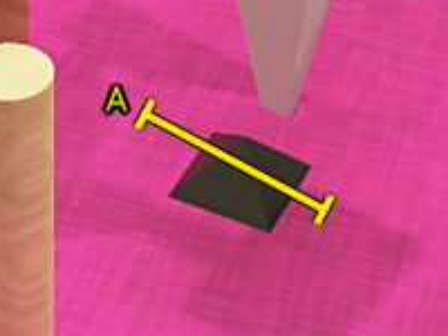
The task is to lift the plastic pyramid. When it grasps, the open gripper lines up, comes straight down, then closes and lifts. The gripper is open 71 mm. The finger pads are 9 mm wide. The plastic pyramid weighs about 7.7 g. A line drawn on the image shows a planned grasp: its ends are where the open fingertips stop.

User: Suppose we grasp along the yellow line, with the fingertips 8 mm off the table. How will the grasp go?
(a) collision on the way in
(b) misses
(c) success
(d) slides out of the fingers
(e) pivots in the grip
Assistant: d
